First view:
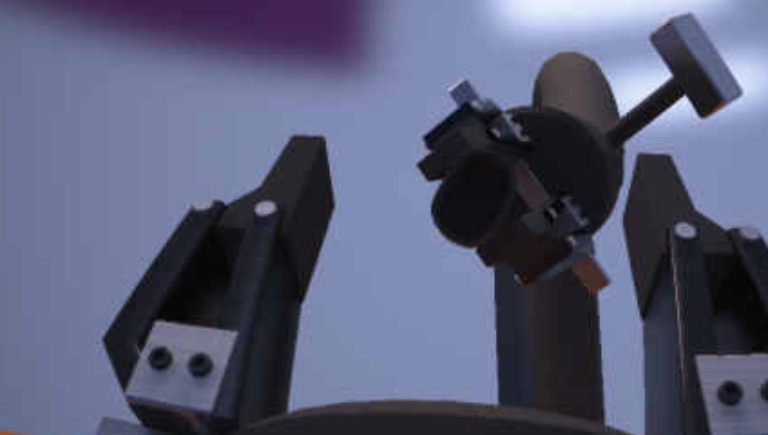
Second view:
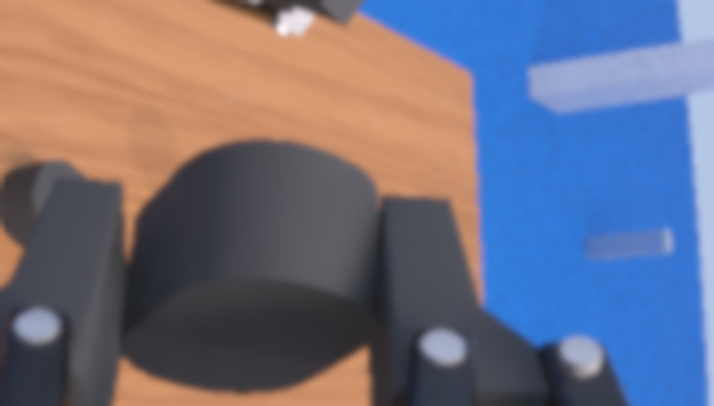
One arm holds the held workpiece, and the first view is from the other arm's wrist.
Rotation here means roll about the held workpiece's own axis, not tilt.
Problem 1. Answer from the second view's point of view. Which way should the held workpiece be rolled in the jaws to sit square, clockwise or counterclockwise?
Counterclockwise
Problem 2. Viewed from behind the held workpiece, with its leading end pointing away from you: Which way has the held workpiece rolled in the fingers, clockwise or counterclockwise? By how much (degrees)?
Clockwise, 28°
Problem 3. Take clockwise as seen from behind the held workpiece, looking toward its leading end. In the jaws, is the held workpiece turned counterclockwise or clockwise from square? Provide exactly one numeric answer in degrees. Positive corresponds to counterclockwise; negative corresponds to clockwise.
-28
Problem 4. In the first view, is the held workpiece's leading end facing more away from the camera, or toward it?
Toward
